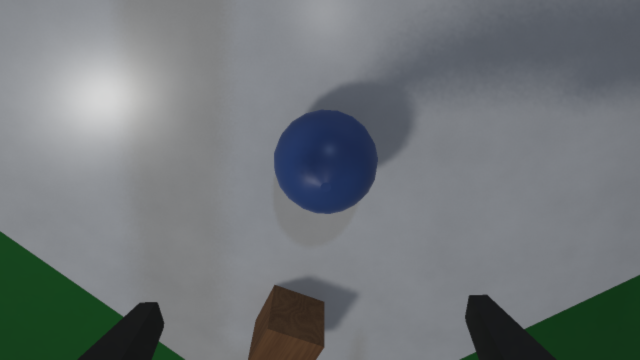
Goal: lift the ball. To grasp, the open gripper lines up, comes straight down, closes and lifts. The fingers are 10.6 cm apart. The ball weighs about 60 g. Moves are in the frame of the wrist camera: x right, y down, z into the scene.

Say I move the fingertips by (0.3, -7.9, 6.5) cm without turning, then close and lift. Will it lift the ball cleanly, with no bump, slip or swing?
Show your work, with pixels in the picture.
Open fingertips: (216, 115) and (424, 108)
Their height above the table: 3.4 cm
Way in: clear.
The fingers overlap it by 0.9 cm from their tips.
They only catch its edge, so the first finger pushes it aside.
Answer: No
